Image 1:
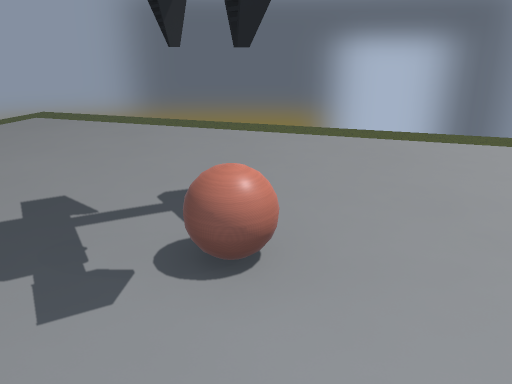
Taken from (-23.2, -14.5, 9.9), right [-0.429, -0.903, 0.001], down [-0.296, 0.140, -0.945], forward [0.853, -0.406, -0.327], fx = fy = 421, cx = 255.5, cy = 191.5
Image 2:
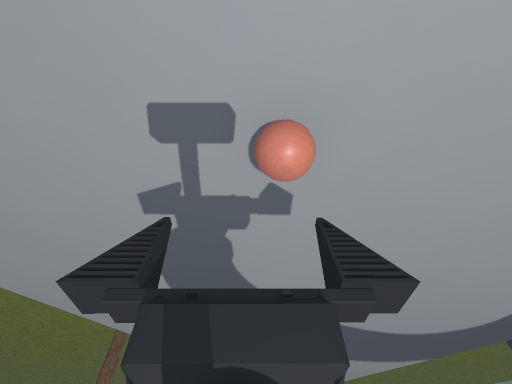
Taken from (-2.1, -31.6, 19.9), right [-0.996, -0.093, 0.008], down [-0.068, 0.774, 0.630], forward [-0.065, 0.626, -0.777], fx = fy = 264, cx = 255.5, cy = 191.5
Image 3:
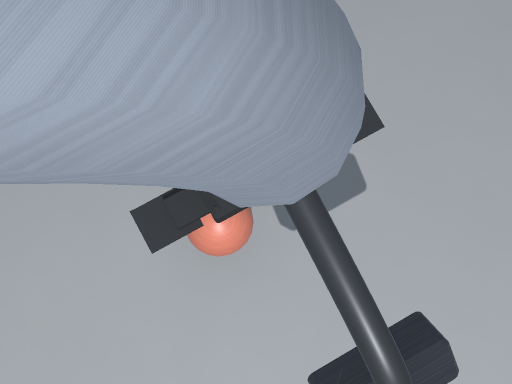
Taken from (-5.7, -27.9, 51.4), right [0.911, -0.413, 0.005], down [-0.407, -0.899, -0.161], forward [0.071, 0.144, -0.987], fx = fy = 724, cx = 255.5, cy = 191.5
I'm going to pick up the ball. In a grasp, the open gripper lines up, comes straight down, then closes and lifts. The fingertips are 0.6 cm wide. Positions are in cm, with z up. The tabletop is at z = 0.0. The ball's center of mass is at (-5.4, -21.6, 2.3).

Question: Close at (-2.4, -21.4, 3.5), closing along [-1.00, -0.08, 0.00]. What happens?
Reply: A finger hits the ball on the way in.
